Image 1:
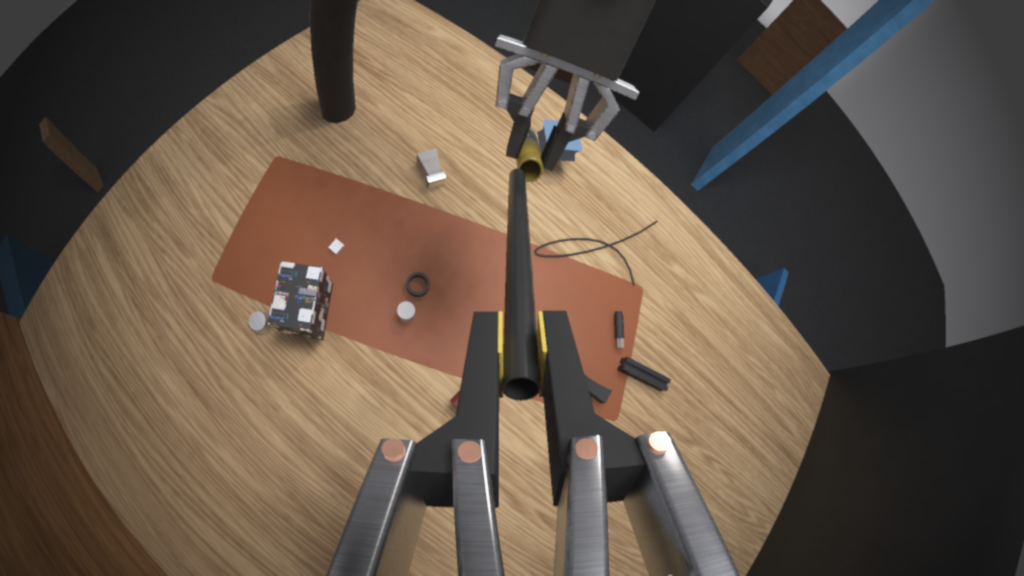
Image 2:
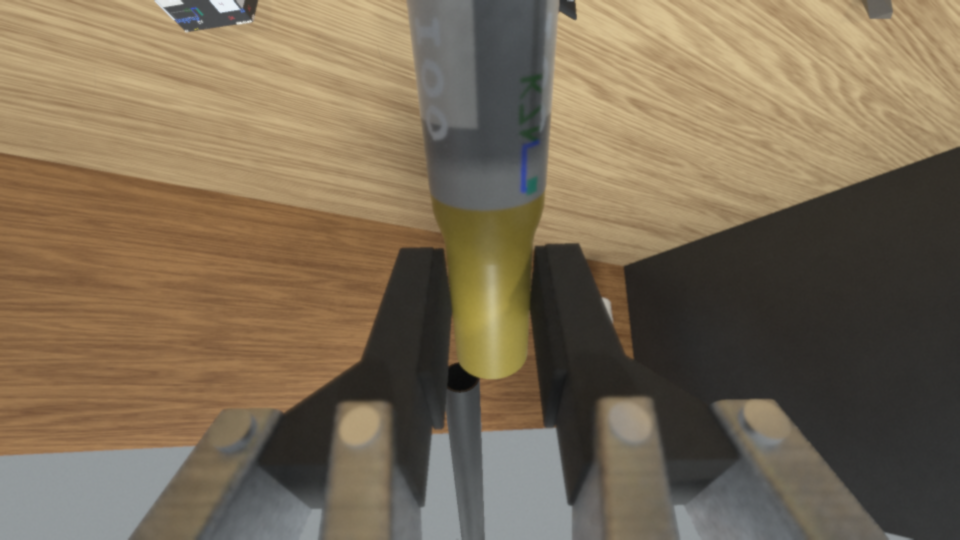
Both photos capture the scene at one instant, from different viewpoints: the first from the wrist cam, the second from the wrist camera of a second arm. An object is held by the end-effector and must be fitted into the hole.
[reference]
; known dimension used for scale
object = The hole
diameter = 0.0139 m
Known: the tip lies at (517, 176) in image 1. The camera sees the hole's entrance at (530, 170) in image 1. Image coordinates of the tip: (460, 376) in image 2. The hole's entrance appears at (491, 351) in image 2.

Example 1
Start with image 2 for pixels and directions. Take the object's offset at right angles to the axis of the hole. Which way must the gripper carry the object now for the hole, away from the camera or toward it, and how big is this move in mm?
Toward the camera, 3 mm.
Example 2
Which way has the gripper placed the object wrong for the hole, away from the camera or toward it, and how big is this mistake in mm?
Away from the camera, 3 mm.
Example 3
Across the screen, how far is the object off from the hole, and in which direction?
8 mm to the left
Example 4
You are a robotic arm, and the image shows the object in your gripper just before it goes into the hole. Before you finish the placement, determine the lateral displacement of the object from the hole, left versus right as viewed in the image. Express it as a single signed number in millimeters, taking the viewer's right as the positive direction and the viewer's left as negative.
-8 mm
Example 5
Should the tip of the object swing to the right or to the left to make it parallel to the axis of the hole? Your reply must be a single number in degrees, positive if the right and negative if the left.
-1
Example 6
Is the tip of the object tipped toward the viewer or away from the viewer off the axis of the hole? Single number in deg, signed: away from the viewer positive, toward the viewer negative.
0
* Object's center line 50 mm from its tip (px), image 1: (517, 209)
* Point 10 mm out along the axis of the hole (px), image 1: (531, 175)
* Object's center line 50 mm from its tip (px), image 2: (468, 471)
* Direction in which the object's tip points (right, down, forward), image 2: [-0.02, -0.81, -0.59]
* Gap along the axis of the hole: 12 mm
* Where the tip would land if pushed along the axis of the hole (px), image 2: (457, 343)
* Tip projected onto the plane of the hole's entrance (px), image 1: (516, 169)
